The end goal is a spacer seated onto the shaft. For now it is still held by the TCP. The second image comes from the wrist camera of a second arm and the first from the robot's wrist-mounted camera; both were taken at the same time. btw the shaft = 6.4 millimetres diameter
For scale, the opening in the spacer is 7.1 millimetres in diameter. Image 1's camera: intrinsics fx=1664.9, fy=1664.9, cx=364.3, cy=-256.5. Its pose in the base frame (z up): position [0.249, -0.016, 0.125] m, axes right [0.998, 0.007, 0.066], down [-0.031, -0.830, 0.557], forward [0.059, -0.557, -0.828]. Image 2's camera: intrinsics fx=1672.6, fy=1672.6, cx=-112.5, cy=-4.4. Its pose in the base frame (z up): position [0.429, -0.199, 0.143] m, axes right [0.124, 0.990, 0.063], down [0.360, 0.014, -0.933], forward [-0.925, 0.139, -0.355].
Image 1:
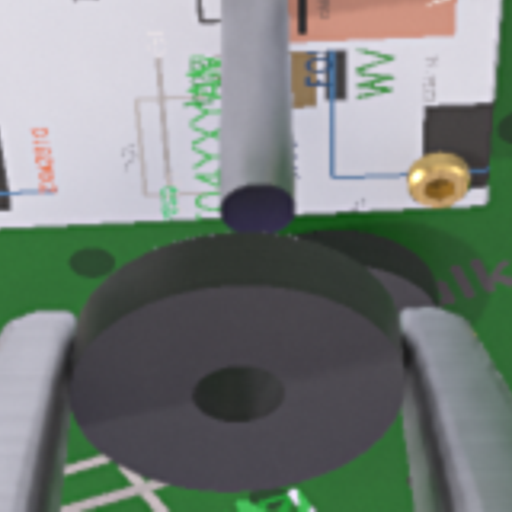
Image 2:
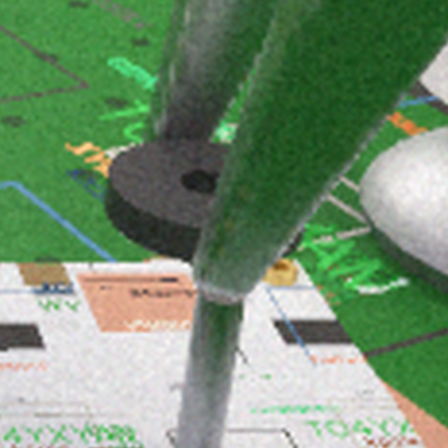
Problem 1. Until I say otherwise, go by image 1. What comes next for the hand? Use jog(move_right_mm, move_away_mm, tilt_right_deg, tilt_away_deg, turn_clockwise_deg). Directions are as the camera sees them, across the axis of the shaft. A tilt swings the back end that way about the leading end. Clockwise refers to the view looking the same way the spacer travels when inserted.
jog(1.7, -3.4, 0, 0, 0)
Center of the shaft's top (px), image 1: [258, 209]
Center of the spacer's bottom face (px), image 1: [238, 337]
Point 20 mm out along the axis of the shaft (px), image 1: [261, 426]
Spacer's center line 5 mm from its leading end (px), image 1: [239, 393]
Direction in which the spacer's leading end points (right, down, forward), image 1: [-0.07, -0.56, 0.83]
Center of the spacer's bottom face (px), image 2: [202, 218]
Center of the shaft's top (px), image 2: [221, 291]
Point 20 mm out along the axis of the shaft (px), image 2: [242, 154]
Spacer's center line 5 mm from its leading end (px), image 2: [208, 184]
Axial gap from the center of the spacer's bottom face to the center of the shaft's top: 10 mm
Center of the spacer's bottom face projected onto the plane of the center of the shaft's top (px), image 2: [193, 284]
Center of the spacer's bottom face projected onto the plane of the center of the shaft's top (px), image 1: [238, 237]

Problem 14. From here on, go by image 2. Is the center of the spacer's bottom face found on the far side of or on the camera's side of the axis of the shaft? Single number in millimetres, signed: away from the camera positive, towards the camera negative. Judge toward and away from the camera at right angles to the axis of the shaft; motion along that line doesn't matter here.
0

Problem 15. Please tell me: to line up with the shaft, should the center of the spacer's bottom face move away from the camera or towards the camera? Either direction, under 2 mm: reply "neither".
neither
